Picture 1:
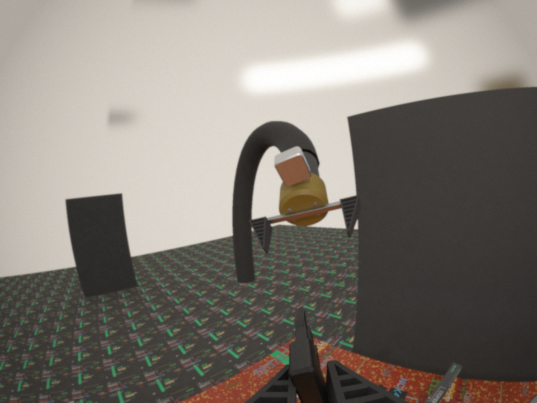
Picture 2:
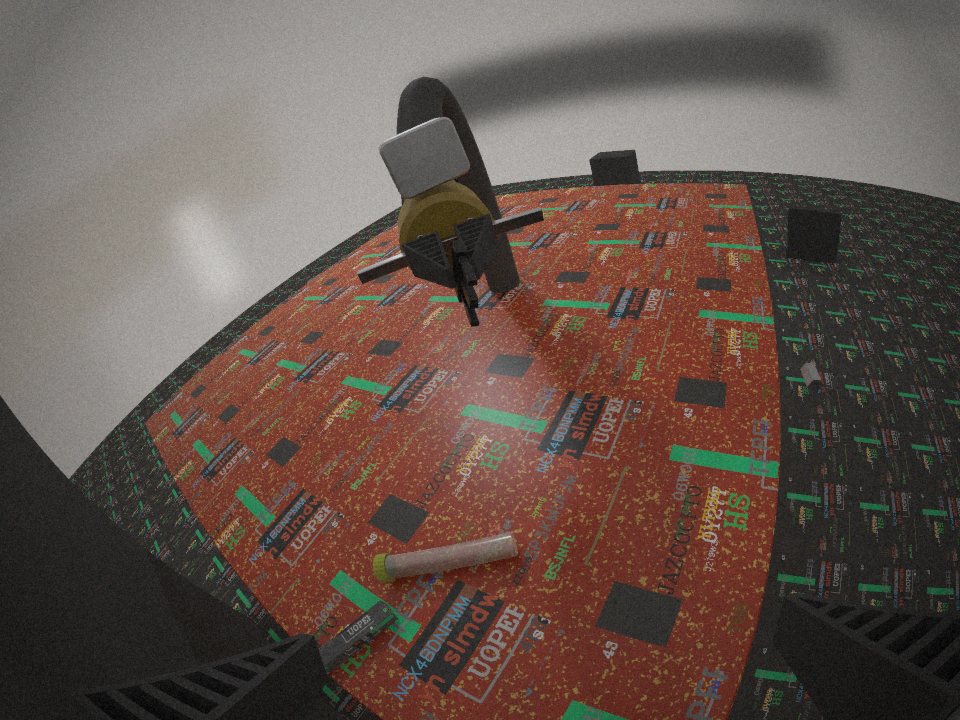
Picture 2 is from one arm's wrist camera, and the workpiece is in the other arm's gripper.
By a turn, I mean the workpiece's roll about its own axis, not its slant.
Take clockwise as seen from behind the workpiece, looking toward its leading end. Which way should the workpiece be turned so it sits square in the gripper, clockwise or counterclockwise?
clockwise

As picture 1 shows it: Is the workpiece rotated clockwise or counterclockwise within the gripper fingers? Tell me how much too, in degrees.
counterclockwise, 14°
